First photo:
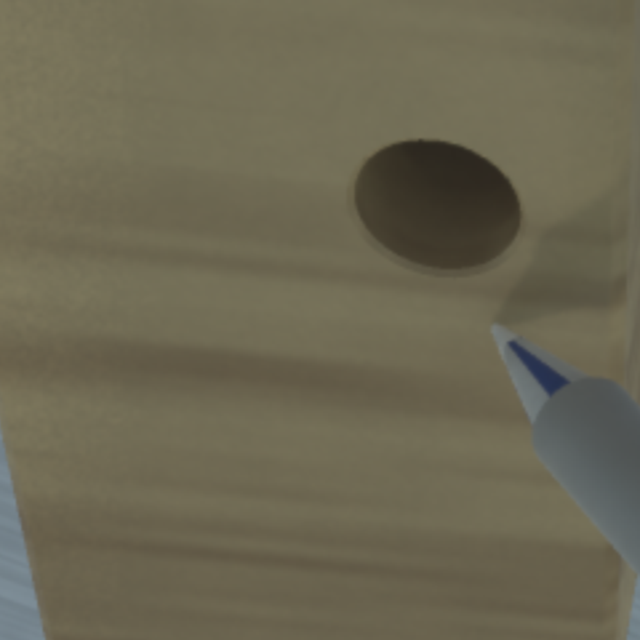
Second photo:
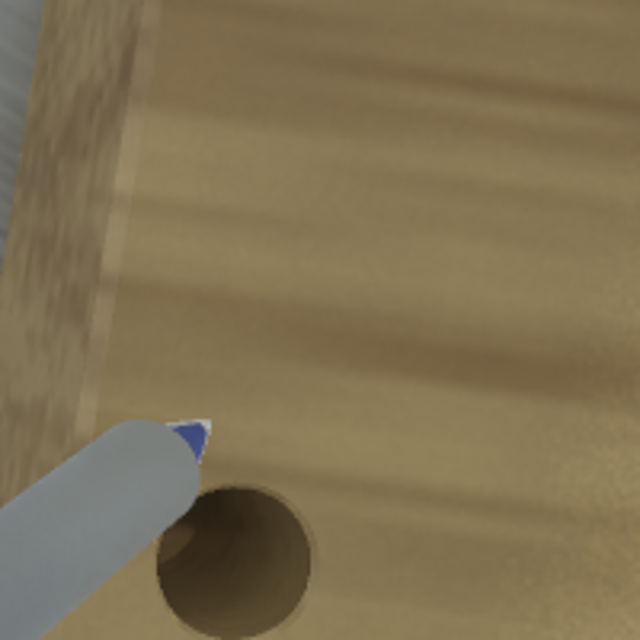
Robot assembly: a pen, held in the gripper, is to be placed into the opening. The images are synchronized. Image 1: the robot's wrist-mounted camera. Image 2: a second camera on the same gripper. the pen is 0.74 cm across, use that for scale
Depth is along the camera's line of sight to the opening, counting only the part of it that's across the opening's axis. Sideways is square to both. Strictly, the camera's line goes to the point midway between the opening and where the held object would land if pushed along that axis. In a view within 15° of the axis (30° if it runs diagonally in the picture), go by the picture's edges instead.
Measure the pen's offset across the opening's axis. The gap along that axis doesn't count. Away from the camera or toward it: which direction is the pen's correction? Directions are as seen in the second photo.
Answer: Away from the camera.
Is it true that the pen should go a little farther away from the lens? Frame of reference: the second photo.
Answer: Yes
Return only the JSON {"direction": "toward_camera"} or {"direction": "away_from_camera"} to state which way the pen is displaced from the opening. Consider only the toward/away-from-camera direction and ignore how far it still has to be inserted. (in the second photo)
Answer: {"direction": "toward_camera"}
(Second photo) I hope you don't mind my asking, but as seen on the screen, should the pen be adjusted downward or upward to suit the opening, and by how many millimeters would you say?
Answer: Downward, 8 mm
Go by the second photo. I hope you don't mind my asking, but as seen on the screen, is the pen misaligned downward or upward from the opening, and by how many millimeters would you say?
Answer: Upward, 8 mm
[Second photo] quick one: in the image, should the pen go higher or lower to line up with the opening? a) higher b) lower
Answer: b
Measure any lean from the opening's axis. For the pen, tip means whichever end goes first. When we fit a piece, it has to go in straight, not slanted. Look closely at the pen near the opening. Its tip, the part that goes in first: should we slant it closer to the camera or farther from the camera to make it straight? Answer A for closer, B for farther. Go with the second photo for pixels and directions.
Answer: A
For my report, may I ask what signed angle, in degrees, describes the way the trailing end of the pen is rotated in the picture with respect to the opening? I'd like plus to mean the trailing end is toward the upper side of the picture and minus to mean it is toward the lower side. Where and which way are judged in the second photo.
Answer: -21°
